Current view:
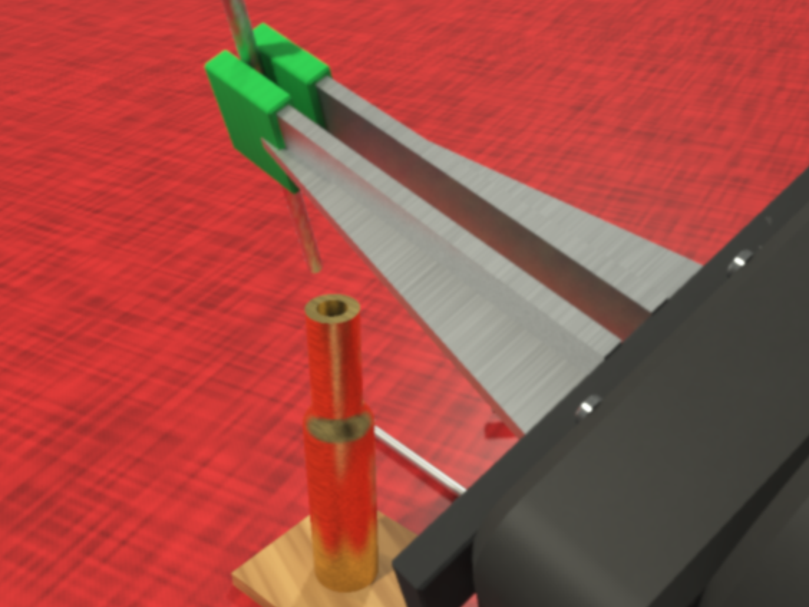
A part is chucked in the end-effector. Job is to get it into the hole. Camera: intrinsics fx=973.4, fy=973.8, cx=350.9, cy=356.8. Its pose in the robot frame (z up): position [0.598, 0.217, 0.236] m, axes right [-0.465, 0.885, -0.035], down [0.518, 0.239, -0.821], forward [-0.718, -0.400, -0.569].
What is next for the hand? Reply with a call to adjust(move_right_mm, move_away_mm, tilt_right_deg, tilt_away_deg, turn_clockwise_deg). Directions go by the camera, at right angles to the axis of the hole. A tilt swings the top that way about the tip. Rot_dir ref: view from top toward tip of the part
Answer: adjust(3.8, -4.1, 8, 23, 0)

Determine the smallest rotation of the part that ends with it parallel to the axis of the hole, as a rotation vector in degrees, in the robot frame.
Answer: [4, -24, 0]

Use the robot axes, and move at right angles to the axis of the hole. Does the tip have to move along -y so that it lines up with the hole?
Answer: no
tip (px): x=315, y=266
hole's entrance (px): x=332, y=308
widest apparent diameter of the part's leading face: 16 px
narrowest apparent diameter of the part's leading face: 12 px
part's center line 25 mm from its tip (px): x=295, y=203
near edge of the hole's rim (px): x=332, y=316
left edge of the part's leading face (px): x=307, y=267
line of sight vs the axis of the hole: 58°
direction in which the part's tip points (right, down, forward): [0.16, 0.52, 0.84]
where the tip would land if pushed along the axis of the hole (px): x=317, y=300
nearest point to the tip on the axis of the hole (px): x=330, y=273
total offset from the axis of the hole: 6 mm
